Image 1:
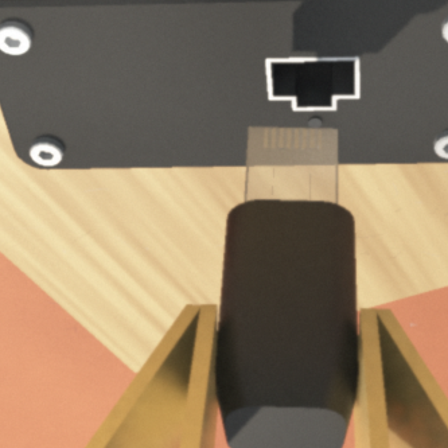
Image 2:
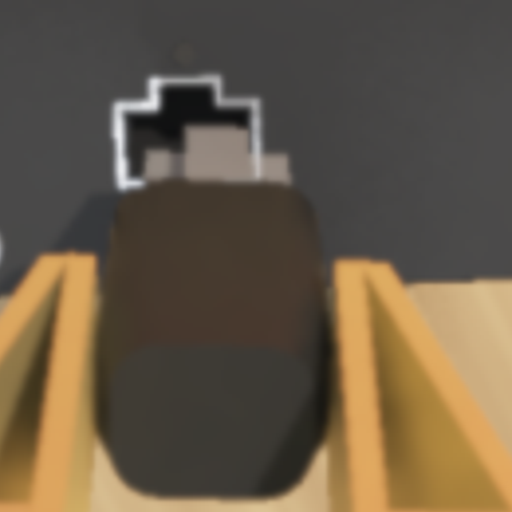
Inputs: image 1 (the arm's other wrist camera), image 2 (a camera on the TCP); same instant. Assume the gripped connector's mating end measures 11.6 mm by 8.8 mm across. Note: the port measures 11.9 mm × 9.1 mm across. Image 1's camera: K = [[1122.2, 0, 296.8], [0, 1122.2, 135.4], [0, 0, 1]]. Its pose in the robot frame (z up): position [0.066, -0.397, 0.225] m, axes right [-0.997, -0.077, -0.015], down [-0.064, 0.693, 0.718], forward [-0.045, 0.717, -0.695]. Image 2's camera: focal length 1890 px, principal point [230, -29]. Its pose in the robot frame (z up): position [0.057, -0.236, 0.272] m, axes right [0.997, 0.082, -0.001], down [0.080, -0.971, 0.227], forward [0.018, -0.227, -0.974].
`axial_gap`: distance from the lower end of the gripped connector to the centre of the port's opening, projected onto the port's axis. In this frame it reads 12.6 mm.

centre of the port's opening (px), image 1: [313, 78]
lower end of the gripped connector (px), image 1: [292, 143]
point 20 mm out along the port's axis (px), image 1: [312, 185]
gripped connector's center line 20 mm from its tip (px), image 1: [289, 264]
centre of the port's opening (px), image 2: [188, 142]
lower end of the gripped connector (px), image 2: [216, 190]
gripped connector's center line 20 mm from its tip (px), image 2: [214, 282]
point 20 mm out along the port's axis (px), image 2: [182, 221]
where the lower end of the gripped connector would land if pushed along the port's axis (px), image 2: [217, 142]
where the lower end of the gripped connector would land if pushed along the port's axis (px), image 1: [294, 78]

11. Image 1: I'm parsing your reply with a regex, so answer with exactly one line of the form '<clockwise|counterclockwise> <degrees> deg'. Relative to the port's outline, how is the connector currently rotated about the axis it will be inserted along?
clockwise 3 deg

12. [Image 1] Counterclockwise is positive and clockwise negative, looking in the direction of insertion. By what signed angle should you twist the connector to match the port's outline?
+3°

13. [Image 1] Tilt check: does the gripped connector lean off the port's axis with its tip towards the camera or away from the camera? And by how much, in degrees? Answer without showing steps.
0°

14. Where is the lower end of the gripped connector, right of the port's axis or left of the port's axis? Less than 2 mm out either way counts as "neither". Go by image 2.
right

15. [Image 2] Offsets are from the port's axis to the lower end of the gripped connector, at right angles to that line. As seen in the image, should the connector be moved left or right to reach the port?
Left
